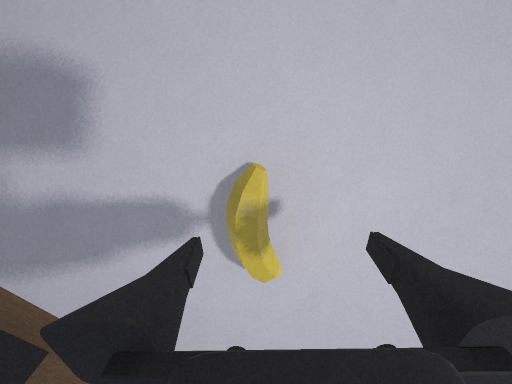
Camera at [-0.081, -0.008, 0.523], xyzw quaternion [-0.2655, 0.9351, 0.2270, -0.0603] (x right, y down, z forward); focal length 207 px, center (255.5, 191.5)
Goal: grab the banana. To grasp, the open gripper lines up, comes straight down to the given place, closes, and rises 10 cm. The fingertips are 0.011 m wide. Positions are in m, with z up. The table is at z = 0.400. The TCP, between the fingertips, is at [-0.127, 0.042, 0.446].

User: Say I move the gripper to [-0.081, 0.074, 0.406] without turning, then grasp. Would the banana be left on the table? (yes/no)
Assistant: yes

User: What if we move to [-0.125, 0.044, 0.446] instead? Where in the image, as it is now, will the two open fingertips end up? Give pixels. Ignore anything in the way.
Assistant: [197, 246] and [362, 242]

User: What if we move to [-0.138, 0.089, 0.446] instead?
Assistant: [186, 305] and [323, 302]

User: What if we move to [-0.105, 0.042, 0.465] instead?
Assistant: [138, 257] and [351, 252]

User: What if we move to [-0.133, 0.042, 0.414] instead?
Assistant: [223, 214] and [350, 210]

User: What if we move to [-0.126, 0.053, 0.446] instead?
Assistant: [192, 258] and [351, 254]

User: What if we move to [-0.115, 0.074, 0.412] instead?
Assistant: [178, 234] and [296, 231]
